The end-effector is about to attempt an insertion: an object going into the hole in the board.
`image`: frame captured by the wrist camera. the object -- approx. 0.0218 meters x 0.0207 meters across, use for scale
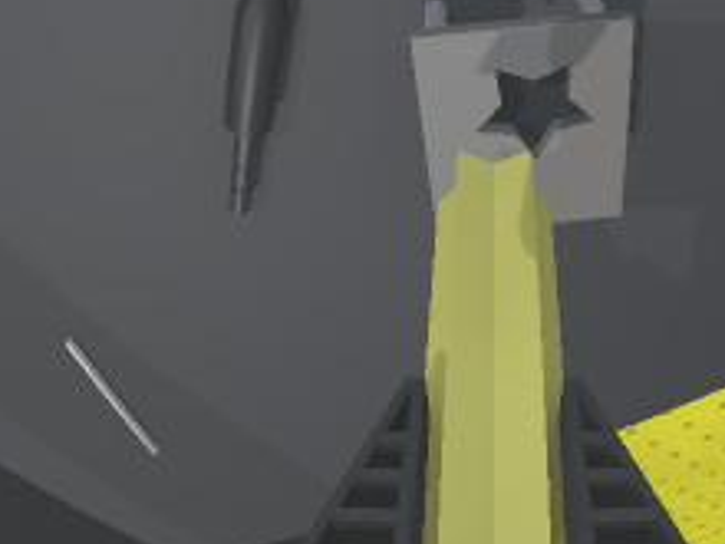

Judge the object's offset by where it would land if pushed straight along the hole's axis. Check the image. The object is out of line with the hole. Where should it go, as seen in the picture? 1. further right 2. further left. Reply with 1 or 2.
1
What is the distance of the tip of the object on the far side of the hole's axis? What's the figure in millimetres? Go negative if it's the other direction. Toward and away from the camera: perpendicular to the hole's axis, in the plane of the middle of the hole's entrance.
-4.0
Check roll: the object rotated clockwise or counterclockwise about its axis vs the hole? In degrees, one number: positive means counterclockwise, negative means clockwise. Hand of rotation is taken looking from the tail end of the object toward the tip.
-3
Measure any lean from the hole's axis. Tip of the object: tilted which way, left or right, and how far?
6° to the right
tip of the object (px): (494, 188)
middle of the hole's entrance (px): (535, 110)
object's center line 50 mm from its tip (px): (494, 413)
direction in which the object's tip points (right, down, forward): [0.00, -0.68, 0.73]
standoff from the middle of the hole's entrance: 28.0 mm
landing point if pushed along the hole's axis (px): (481, 106)
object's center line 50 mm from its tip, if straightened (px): (529, 410)
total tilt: 6°
